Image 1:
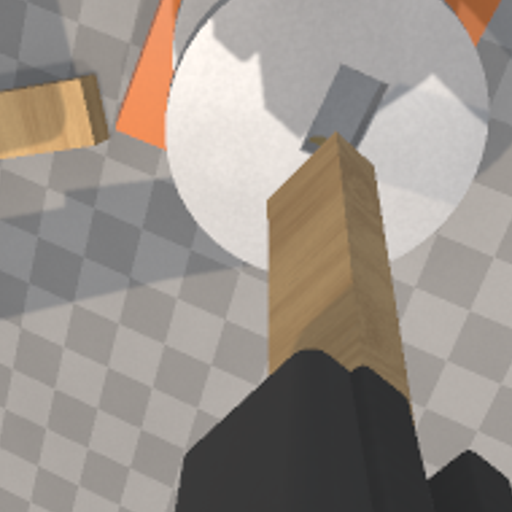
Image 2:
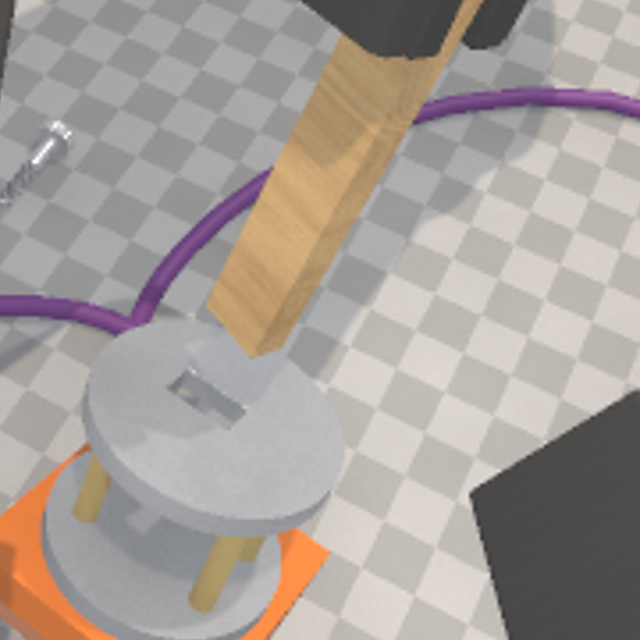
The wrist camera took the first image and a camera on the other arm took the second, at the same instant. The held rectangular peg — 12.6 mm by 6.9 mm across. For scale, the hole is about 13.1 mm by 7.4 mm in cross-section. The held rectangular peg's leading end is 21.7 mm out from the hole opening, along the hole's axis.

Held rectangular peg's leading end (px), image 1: (320, 182)
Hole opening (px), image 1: (344, 118)
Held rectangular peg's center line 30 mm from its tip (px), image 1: (330, 314)
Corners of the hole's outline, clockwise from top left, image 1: (342, 66), (388, 86), (346, 167), (301, 149)
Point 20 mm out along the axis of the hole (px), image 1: (358, 175)
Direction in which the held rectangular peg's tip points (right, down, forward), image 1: [0.03, -0.68, 0.73]
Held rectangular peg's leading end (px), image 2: (242, 326)
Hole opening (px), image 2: (207, 398)
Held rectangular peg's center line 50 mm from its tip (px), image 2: (378, 75)
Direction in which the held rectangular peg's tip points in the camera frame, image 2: [-0.32, 0.73, 0.61]
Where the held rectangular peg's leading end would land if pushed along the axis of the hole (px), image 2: (203, 417)
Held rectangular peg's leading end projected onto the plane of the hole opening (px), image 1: (308, 120)
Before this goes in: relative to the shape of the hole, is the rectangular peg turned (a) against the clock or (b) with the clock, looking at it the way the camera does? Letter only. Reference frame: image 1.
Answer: b
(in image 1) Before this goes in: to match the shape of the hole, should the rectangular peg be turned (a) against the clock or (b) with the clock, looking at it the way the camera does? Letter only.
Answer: a
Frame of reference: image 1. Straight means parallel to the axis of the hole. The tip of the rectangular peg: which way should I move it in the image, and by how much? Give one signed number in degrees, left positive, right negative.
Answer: 3°
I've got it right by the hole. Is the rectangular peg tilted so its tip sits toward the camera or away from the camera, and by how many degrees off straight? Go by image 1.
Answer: Tip toward the camera, 3°
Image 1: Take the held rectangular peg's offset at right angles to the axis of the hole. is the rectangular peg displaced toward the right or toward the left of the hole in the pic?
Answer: toward the left
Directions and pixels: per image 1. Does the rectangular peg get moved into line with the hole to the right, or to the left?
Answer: right
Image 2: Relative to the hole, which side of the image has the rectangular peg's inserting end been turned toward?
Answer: Left
